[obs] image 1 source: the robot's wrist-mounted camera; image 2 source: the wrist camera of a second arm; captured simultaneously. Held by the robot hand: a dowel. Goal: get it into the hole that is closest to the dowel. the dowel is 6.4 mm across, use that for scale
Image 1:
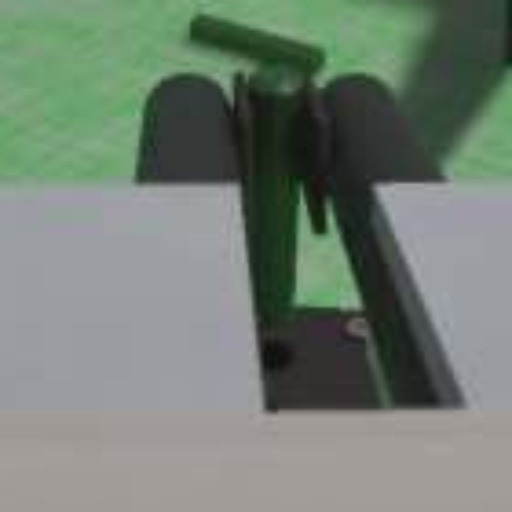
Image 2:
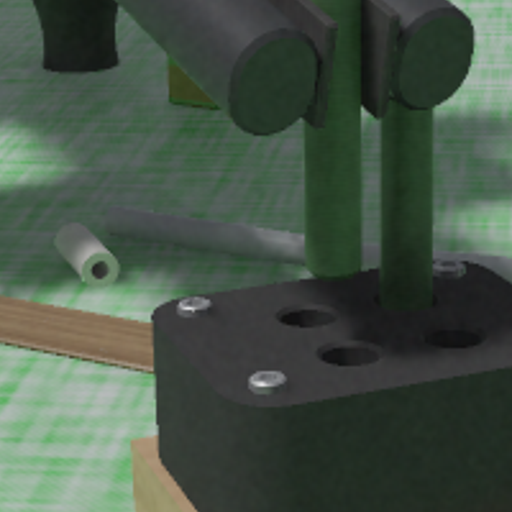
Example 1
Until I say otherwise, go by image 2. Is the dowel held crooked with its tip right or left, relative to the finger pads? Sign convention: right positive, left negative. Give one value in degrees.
0
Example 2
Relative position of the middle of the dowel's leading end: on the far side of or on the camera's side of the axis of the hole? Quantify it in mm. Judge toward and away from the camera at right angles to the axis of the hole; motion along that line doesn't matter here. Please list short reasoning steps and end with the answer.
Image 2: tip at (333, 273), hole at (350, 352)
Image 1: tip at (267, 319), hole at (265, 353)
Let g be the gap along the axis, d the offset away from image 2's camera, and s the offset to the right in image 2
s ≈ -1.8 mm
In image 2 it looks 9.0 mm out along the axis: 0.93 g + 0.38 d = 9.0
In image 1 it looks 4.2 mm out along the axis: 0.79 g - 0.55 d + 0.27 s = 4.2
Solving: g = 8.3 mm, d = 3.4 mm
Answer: Far side, 3.4 mm
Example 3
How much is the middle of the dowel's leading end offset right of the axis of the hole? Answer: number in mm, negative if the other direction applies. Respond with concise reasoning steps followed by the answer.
Tip at (333, 273), hole at (350, 352)
Gap along the axis ≈ 8.3 mm
Pushed straight in, it lands at (334, 341)
Its miss has a component of 15.5 px left
Scale that way ≈ 8.72 px/mm
Offset = 15.5 / 8.72 = 1.8 mm
Answer: -1.8
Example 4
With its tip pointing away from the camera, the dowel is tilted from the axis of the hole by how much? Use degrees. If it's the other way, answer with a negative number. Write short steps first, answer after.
If it were straight, the dowel would be seen about 70° from end-on
It's seen about 70° from end-on
Its tail end leans 70 - 70 = 0°
Answer: 0
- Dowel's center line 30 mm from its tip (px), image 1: (274, 103)
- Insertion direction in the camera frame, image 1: [0.00, 0.90, 0.44]
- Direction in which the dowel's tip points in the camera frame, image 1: [0.00, 0.90, 0.44]
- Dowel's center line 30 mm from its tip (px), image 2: (331, 12)
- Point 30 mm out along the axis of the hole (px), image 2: (348, 95)
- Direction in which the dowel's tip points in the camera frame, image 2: [0.02, 0.94, 0.35]
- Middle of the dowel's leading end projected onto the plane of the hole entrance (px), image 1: (265, 371)
